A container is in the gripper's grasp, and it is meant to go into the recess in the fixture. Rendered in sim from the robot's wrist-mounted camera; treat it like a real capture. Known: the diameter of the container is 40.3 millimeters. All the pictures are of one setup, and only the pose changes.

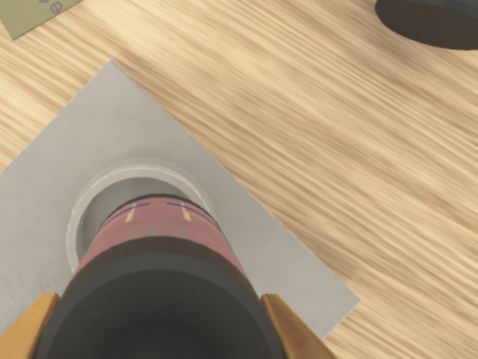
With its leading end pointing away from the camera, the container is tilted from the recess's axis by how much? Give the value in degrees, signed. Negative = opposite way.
0.0
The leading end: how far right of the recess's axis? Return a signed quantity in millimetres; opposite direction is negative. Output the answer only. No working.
6.1
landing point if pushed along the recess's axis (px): (159, 248)
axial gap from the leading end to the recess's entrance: 13.0 mm

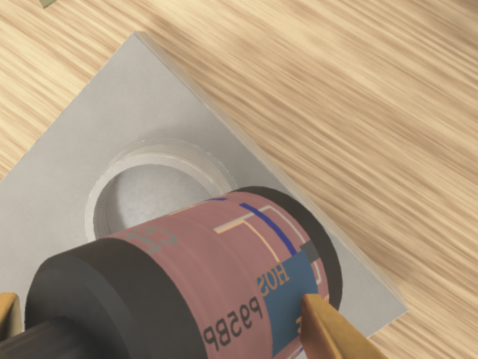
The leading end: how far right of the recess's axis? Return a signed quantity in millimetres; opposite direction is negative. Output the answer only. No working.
33.2
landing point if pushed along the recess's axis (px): (271, 239)
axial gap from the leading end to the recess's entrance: 12.4 mm
